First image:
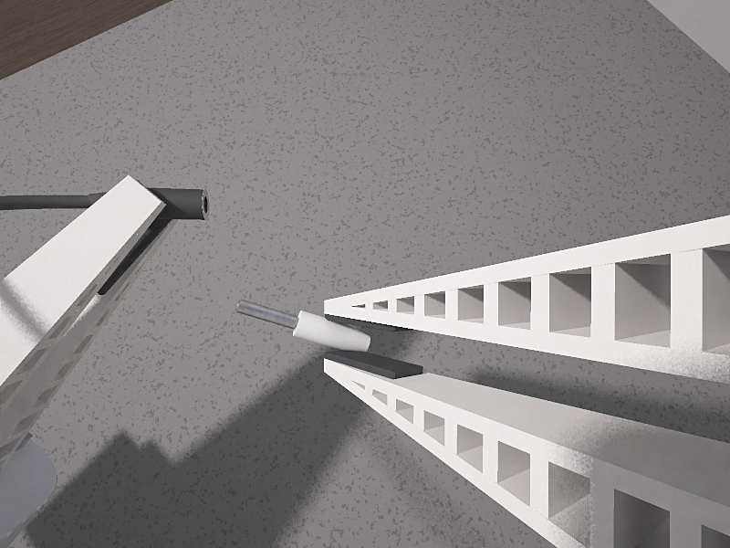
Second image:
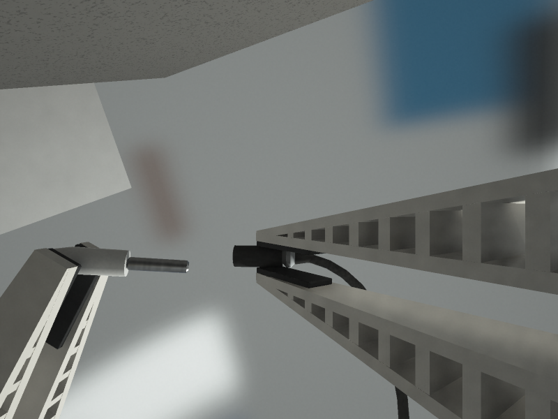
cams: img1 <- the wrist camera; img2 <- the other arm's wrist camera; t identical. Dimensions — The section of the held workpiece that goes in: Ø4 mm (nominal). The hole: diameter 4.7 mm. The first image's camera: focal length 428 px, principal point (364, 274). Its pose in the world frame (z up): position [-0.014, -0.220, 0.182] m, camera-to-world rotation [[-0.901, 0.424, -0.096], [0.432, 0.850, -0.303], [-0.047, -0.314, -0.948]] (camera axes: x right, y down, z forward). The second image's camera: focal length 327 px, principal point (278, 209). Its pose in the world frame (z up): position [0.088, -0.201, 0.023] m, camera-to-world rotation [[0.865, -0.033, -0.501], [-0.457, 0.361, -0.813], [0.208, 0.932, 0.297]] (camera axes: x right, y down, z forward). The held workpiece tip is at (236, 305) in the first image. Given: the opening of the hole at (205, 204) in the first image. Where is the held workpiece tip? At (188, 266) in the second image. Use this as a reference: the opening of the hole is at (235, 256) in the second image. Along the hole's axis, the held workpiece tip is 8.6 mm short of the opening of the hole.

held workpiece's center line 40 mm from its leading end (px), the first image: (365, 343)
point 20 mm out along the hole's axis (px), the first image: (278, 206)
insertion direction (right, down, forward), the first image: [-0.99, 0.00, -0.14]
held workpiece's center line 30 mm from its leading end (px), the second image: (83, 260)
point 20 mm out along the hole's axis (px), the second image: (186, 255)
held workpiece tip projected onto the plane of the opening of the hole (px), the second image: (215, 267)
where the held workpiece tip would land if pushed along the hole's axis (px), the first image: (205, 305)
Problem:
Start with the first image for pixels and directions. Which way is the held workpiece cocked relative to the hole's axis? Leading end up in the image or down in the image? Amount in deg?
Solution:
up, 18 deg
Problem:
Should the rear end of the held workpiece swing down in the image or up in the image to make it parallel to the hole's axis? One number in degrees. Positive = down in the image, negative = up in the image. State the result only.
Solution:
-18
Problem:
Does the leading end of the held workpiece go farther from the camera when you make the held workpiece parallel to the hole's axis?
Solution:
yes
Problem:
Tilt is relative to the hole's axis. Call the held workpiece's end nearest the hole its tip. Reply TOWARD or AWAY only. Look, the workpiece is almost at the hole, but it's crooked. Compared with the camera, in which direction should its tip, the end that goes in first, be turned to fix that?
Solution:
AWAY
